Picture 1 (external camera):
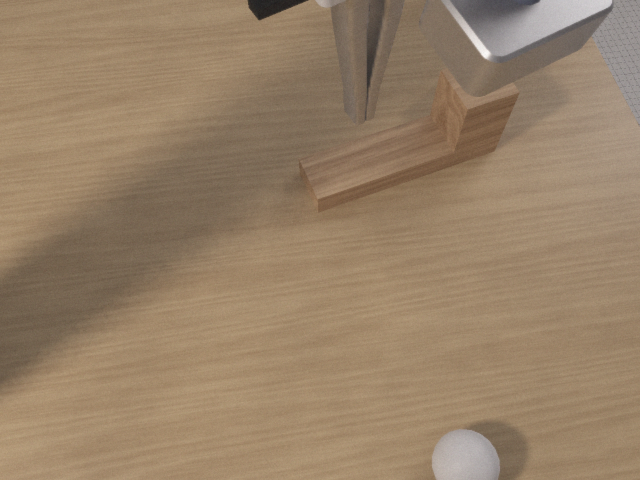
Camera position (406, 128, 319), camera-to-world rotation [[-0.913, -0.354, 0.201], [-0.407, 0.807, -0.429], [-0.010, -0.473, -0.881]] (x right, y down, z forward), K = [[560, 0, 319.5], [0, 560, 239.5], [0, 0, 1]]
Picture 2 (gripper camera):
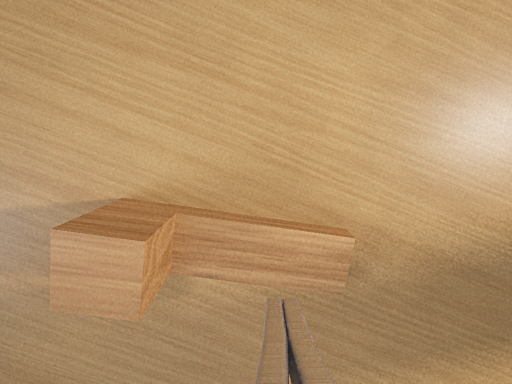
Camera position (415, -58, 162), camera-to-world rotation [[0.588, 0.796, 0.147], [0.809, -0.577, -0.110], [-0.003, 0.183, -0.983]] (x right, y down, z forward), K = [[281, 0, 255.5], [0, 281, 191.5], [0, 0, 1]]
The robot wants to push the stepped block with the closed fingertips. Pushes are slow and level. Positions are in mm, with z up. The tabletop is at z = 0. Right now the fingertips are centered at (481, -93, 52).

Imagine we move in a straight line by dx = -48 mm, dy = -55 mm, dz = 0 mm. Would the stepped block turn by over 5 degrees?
Yes.
